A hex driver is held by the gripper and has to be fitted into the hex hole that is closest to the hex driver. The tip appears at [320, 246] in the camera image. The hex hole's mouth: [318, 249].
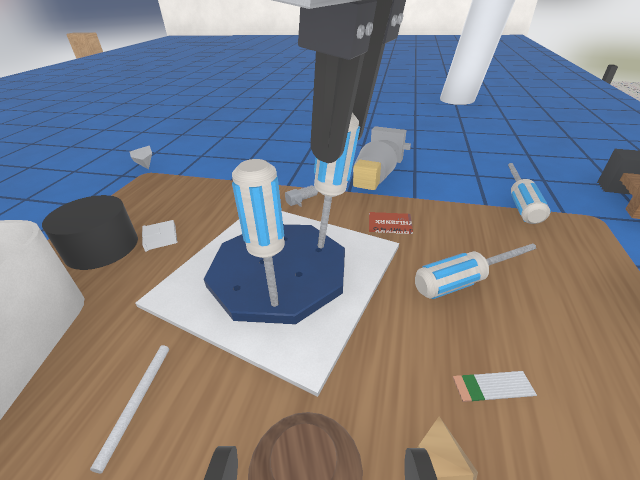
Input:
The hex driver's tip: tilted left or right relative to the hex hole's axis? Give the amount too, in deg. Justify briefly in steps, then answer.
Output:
Tip at [320, 246]
50 mm back along its center line: [331, 179]
If it were straight, that would be at [318, 175]
The difference has a component of 12.7 px right
At about 1.82 px/mm, that's 12.7 / 1.82 = 7.0 mm
Its tail end leans asin(7.0 / 50) = 8° that way, so its tip points left
Final answer: 8° left
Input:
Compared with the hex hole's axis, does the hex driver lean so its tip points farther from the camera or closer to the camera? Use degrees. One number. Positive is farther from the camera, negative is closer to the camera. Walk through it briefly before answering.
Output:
If it were straight, the hex driver would be seen about 51° from end-on
It's seen about 47° from end-on
Its tail end leans 51 - 47 = 4° closer to the camera, so its tip points farther from the camera
Final answer: +4
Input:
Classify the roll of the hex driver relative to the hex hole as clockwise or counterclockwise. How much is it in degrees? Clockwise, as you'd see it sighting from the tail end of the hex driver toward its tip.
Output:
Hard to tell from this view: probably between 14° clockwise and 42° counterclockwise. I'd look again from closer, or from another side.
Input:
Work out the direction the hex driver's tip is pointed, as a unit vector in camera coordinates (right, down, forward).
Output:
[-0.11, 0.74, 0.66]
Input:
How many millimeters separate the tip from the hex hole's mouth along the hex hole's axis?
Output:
3.4 mm
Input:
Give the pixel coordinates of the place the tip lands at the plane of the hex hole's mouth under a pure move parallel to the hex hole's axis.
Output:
[320, 250]
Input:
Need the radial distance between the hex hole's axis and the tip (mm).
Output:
1.4
